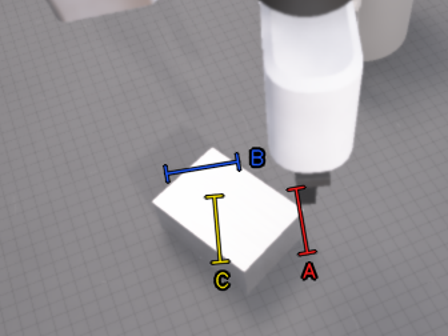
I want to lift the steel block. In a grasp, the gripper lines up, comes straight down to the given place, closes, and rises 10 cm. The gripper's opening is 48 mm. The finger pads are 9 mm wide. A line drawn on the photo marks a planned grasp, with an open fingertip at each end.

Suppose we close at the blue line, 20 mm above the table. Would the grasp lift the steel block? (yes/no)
no
